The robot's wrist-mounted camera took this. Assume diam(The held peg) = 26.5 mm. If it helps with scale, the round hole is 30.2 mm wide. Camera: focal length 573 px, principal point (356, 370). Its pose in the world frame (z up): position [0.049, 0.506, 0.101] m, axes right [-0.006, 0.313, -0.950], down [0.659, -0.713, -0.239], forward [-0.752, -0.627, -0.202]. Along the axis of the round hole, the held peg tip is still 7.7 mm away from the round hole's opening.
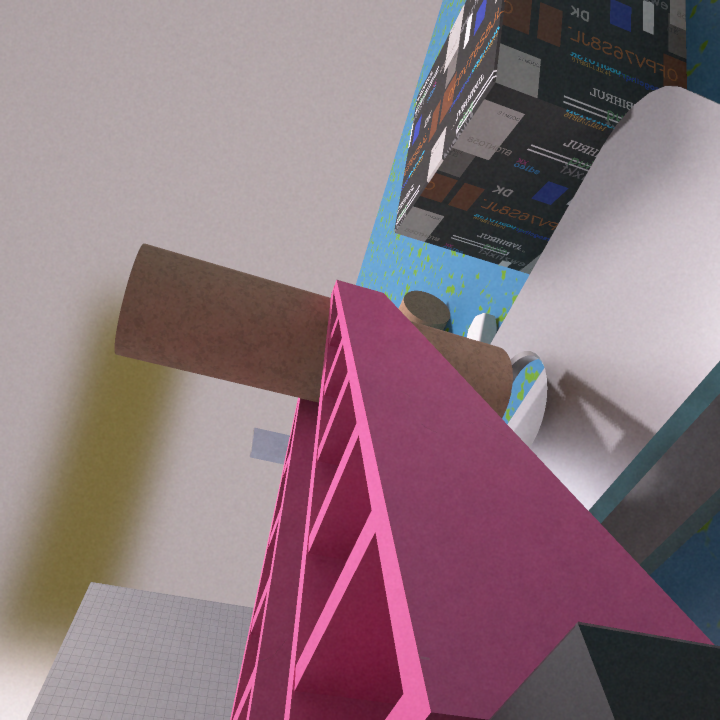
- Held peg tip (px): (484, 392)
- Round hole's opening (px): (513, 407)
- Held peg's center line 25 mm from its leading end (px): (403, 371)
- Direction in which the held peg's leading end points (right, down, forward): [0.93, 0.24, 0.28]
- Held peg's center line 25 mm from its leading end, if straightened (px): (400, 371)
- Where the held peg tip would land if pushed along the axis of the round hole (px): (509, 399)
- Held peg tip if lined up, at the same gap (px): (488, 401)
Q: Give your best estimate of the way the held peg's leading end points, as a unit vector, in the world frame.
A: [-0.06, -0.06, -1.00]
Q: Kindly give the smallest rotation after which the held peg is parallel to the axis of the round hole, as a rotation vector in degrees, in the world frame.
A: [3, -3, 0]
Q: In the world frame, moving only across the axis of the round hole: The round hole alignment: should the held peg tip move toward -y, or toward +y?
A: +y
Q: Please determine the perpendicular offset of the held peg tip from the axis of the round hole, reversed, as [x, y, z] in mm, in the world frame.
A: [4.0, 0.6, 0.0]
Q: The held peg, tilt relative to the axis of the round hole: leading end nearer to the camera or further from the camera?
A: Further
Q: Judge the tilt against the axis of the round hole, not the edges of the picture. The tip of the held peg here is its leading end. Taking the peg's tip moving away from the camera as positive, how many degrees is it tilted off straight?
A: 5°
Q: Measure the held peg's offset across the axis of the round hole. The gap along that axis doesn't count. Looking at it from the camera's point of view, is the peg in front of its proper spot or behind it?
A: behind
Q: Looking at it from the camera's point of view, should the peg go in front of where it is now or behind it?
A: front
